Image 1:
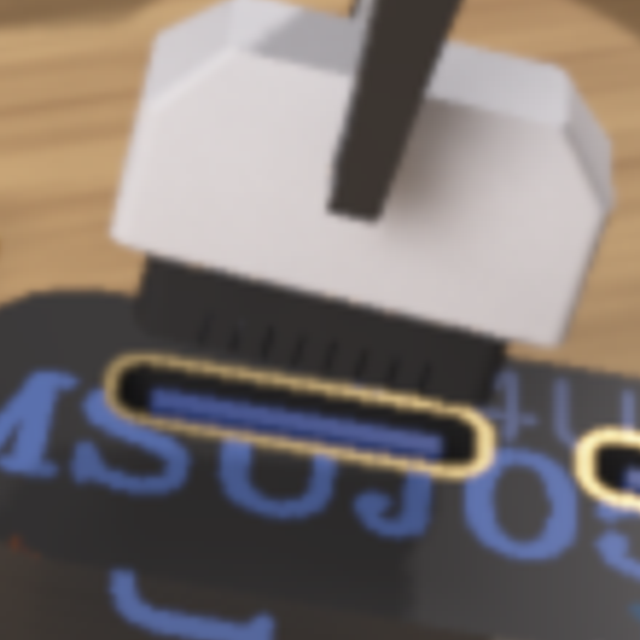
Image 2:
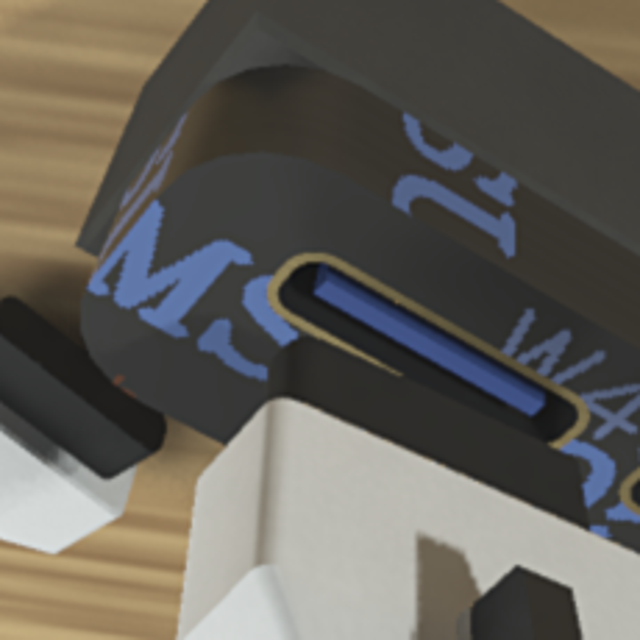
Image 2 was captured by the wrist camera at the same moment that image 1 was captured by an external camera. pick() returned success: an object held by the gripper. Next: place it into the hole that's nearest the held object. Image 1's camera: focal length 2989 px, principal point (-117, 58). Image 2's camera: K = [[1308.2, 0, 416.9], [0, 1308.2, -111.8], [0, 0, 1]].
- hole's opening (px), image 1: (296, 414)
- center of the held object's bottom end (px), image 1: (310, 351)
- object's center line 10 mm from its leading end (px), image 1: (338, 258)
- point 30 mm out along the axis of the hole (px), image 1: (347, 137)
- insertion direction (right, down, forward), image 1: [-0.06, 0.82, 0.57]
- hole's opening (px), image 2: (430, 356)
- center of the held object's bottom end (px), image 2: (428, 419)
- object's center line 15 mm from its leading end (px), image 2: (436, 577)
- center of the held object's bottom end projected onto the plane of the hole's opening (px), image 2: (433, 356)
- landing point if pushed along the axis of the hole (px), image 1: (299, 413)
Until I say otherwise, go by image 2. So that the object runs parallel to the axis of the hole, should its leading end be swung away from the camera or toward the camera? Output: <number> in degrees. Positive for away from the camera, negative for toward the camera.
0.1
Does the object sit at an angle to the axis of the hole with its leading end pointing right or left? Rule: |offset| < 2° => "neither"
left
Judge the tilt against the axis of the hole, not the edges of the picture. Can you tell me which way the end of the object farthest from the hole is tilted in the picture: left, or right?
Right
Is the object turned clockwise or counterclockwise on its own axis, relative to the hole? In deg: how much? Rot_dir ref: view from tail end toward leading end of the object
clockwise, 0.1°
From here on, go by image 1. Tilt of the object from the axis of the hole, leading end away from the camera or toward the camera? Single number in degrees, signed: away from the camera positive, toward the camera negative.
-3.4
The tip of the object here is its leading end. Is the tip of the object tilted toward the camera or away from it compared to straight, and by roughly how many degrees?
Toward the camera, 3.4°
